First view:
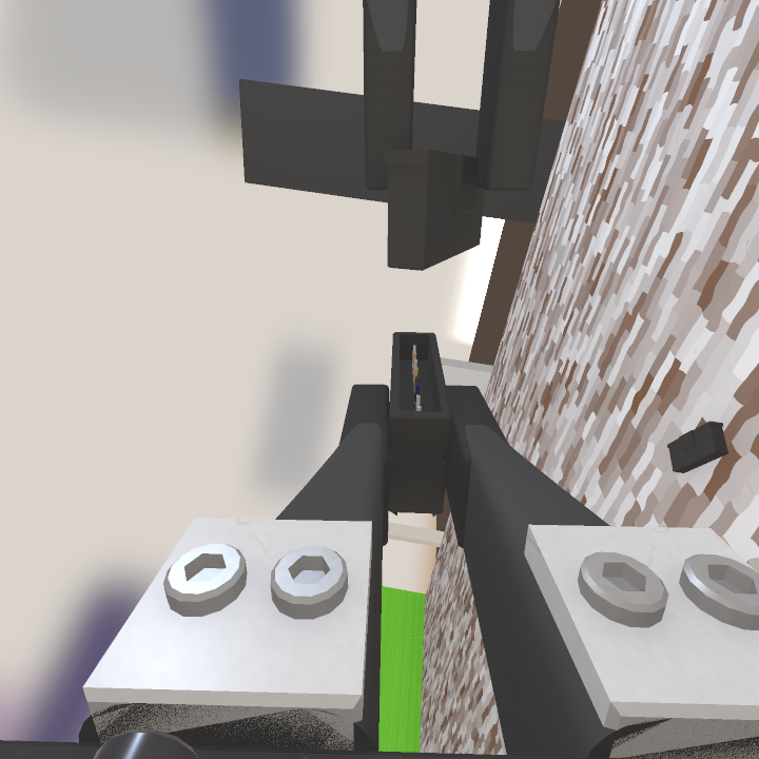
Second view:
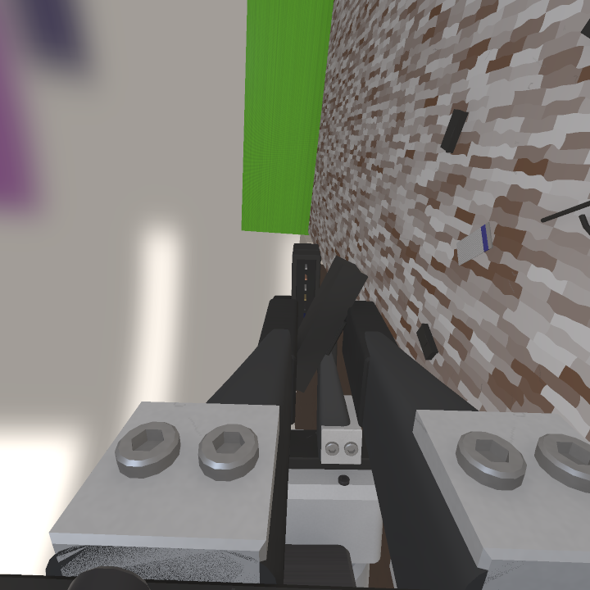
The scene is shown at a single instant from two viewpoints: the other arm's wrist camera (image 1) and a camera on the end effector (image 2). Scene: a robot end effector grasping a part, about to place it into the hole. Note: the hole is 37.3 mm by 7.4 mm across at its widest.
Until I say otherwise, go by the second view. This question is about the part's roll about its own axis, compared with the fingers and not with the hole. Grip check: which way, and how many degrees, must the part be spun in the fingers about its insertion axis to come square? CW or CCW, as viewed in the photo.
CCW 24°

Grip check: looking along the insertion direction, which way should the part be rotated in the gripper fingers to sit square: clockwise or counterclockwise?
Counterclockwise
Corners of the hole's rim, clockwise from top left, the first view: (399, 333), (429, 334), (441, 411), (399, 410)
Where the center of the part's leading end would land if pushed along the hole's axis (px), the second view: (316, 288)
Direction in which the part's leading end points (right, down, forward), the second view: [0.02, -0.30, 0.95]

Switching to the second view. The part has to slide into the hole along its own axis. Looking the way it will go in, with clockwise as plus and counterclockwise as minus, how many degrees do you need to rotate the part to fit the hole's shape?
-24°

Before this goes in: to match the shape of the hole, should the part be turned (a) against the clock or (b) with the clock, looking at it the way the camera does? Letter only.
a
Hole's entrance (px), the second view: (305, 306)
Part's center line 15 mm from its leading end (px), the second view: (321, 328)
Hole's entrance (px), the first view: (416, 365)
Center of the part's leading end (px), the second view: (319, 310)
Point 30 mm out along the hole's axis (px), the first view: (423, 216)
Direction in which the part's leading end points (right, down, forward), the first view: [0.00, 0.91, 0.42]
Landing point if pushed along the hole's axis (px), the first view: (434, 352)
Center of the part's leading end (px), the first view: (440, 254)
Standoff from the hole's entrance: 21.8 mm

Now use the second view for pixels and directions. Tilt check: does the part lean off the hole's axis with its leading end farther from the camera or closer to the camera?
Farther

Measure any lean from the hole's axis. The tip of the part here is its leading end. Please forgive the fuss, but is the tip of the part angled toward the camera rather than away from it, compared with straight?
No

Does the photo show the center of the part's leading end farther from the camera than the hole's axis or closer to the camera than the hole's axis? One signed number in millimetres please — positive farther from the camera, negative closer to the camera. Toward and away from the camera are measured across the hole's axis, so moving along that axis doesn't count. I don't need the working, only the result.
-7.0

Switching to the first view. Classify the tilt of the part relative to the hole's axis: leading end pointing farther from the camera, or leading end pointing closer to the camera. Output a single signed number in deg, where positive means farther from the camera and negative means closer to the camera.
-2

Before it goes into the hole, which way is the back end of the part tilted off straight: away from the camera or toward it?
The back end is tilted 2° away from the camera.
